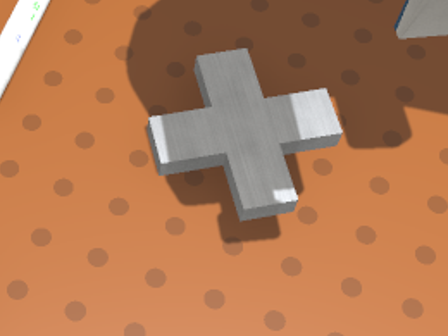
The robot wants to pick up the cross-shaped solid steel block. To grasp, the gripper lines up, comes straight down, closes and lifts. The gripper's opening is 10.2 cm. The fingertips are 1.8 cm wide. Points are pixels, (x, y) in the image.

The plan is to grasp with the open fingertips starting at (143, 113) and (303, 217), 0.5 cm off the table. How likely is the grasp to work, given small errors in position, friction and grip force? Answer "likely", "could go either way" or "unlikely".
likely
